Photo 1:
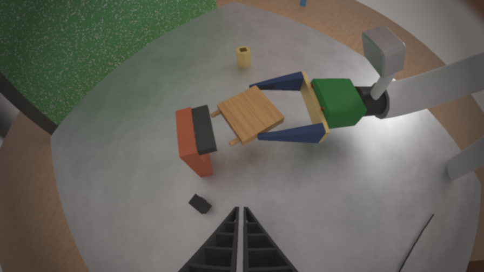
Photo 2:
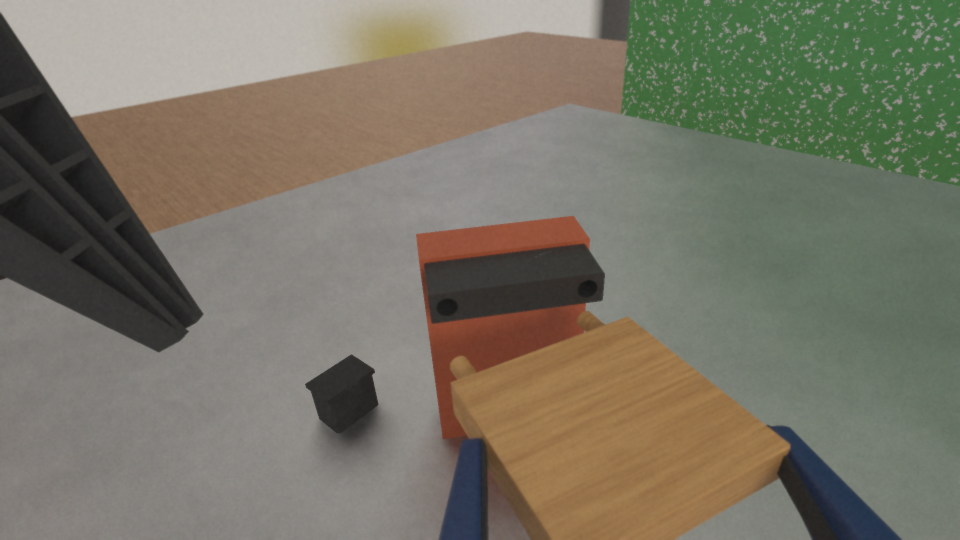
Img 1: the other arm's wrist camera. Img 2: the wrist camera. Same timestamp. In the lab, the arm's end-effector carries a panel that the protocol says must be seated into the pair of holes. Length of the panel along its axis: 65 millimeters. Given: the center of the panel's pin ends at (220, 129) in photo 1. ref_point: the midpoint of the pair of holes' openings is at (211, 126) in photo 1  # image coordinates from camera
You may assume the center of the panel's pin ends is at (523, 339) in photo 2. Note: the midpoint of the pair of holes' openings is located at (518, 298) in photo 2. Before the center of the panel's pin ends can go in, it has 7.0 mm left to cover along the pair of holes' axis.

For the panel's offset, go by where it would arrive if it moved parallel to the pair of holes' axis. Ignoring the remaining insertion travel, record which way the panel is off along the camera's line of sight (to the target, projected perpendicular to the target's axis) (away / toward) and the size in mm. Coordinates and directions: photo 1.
Away, 8.2 mm
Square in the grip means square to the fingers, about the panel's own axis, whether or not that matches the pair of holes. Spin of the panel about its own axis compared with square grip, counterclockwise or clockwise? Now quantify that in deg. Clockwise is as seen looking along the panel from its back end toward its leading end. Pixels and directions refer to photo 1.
0.0°
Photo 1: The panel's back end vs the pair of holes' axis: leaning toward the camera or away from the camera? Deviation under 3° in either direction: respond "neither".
away
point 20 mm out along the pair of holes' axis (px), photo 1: (230, 121)
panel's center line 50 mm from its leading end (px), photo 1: (258, 108)
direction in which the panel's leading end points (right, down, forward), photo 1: [-0.85, 0.49, -0.21]
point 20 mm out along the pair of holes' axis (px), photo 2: (534, 340)
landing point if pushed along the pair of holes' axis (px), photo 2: (518, 324)
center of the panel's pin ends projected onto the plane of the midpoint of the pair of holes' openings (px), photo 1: (213, 131)
